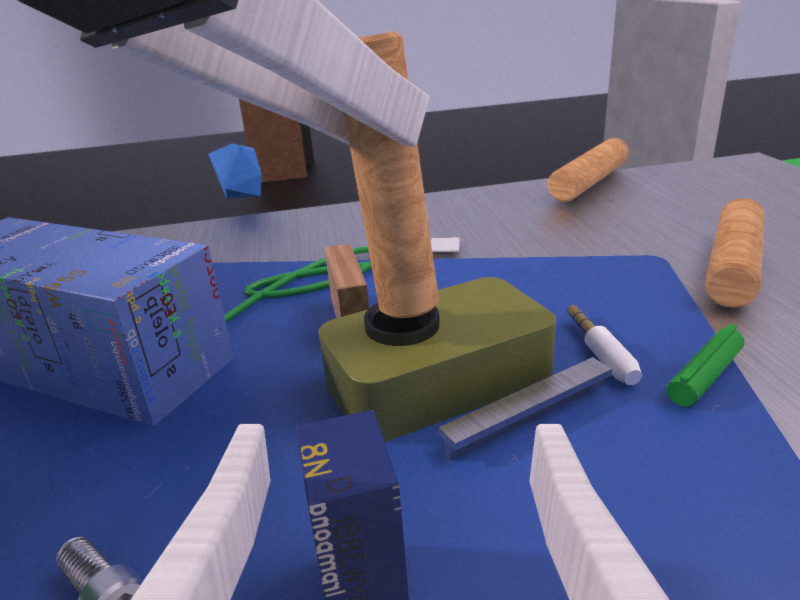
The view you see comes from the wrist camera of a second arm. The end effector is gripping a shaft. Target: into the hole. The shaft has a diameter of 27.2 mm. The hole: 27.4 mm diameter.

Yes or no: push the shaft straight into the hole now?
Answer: No. Tilt the shaft's upper end 5.0 deg right and 5.1 deg towards the camera, pivoting on its tip. Move the shaft 4.0 mm left and 5.3 mm away from the camera. Then slide it straight in.

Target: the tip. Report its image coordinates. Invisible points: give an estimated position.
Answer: (409, 306)

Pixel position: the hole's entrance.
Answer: (401, 315)

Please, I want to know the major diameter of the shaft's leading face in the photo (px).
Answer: 51 px

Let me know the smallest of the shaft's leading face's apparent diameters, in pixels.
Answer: 21 px

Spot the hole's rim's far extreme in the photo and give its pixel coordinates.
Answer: (400, 301)

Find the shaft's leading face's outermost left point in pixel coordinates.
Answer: (384, 310)

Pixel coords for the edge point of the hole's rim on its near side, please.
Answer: (402, 330)

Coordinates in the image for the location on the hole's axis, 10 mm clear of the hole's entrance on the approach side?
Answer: (400, 296)

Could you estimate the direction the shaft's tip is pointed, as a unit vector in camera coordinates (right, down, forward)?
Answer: [0.15, 0.91, 0.39]

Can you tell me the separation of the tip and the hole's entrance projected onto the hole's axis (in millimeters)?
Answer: 7.1 mm

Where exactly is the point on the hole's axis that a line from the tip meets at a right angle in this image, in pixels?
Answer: (400, 301)

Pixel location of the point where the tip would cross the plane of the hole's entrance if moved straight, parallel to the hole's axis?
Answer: (410, 320)
